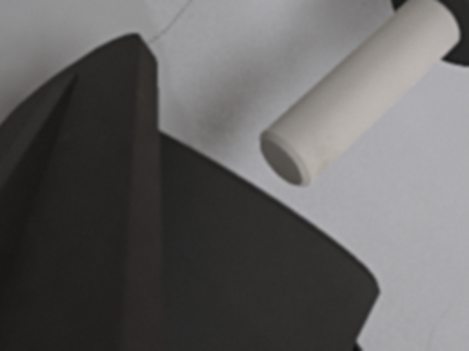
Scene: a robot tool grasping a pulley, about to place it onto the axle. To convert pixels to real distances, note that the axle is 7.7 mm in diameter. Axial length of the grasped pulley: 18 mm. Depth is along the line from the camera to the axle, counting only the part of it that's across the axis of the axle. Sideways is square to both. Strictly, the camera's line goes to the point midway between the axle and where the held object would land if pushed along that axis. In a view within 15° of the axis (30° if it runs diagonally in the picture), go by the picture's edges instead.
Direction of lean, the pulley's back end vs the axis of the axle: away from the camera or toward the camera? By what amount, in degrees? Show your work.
If it were straight, the pulley would be seen about 70° from end-on
It's seen about 83° from end-on
Its back end leans 83 - 70 = 13° away from the camera, so its leading end points toward the camera
Final answer: Away, 13°
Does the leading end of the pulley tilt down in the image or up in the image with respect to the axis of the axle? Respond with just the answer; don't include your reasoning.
Up
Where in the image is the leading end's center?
(225, 193)
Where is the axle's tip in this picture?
(280, 162)
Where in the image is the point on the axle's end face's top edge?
(261, 140)
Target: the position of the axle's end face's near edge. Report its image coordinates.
(289, 155)
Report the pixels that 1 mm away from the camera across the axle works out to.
3.5
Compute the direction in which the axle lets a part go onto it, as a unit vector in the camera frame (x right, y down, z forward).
[0.72, -0.53, 0.45]
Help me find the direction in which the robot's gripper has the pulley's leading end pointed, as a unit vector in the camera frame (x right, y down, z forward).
[0.52, -0.80, 0.30]
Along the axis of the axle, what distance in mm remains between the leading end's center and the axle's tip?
7.6 mm
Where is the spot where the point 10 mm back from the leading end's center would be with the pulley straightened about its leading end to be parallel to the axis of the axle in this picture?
(158, 255)
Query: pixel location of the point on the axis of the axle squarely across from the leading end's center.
(233, 206)
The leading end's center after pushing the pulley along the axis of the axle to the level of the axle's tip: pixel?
(272, 150)
